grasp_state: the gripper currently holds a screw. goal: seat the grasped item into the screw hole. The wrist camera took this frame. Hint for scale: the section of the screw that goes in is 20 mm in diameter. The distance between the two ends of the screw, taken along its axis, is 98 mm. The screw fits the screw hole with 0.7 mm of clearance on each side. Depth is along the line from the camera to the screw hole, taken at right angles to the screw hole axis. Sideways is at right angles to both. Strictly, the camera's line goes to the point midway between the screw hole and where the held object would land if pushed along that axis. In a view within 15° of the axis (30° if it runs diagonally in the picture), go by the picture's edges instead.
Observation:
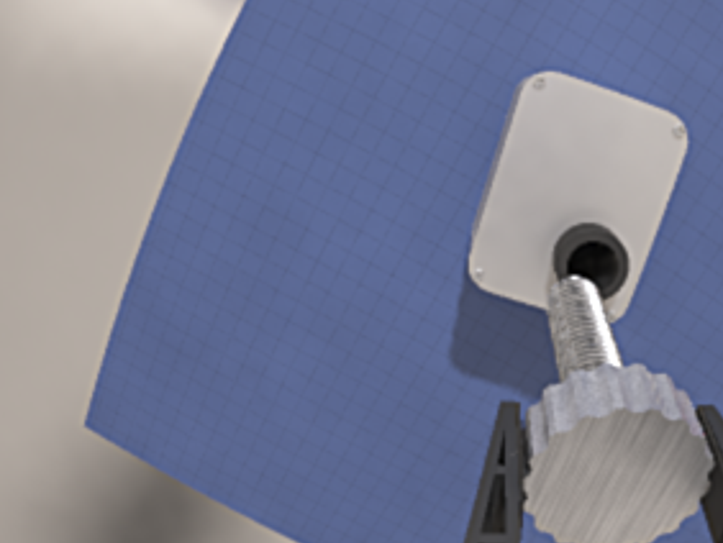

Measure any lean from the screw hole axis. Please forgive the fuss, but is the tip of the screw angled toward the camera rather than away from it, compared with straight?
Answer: Yes
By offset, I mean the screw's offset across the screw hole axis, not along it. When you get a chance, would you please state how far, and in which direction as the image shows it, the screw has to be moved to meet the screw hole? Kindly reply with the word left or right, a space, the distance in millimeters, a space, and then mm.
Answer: right 12.2 mm
